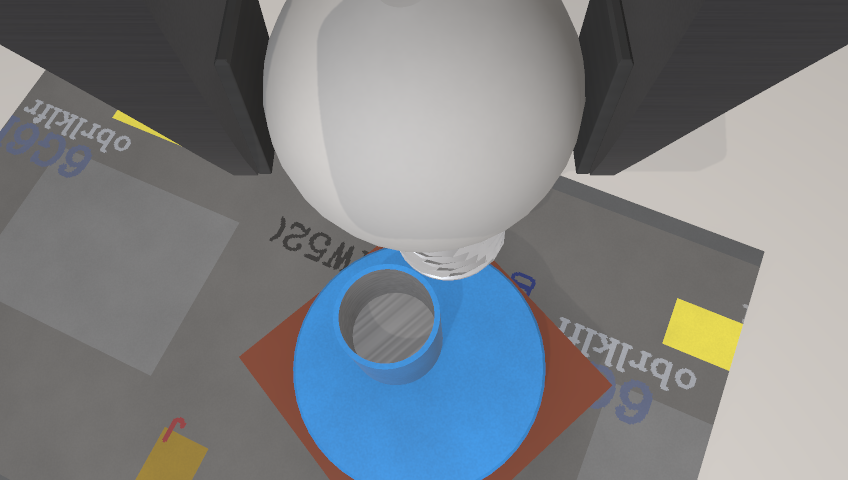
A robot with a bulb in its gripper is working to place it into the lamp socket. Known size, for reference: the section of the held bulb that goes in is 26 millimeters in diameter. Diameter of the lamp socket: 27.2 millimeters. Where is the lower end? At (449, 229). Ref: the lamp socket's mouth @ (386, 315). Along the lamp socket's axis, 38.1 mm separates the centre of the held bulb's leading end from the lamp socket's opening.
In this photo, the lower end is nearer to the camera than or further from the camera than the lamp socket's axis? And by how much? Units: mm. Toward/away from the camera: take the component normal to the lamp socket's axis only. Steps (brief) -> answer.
Lower end at (449, 229), lamp socket at (386, 315)
Gap along the axis ≈ 38.1 mm
Pushed straight in, it lands at (451, 276)
Its miss has a component of 23.2 px further from the camera
Scale that way ≈ 3.41 px/mm
Offset = 23.2 / 3.41 = 6.8 mm
Answer: further, 6.8 mm
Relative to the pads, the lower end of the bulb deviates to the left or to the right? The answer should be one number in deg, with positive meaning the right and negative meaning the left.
+6
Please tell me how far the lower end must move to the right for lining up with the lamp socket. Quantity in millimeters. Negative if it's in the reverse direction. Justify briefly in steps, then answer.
Lower end at (449, 229), lamp socket at (386, 315)
Gap along the axis ≈ 38.1 mm
Pushed straight in, it lands at (451, 276)
Its miss has a component of 71.4 px to the right
Scale that way ≈ 3.52 px/mm
Offset = 71.4 / 3.52 = 20.3 mm
Answer: -20.3
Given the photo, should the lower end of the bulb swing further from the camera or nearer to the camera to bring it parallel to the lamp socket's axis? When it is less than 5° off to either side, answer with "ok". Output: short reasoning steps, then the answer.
Lower end at (449, 229)
50 mm back along its center line: (427, 114)
If it were straight, that would be at (445, 116)
The difference has a component of 5.8 px further from the camera
At about 5.55 px/mm, that's 5.8 / 5.55 = 1.0 mm
Its rear end leans asin(1.0 / 50) = 1° that way, so its lower end points nearer to the camera
Answer: ok
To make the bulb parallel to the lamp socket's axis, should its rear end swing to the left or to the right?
right
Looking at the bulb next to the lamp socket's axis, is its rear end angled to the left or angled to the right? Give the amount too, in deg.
left, 3°
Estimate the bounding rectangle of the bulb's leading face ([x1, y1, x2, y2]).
[398, 183, 500, 278]
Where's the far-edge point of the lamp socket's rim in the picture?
(377, 270)
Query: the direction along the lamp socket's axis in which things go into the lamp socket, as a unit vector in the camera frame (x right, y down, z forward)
[0.05, 0.34, 0.94]
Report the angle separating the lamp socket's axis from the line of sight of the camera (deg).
15°
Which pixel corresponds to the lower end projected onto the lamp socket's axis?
(368, 276)
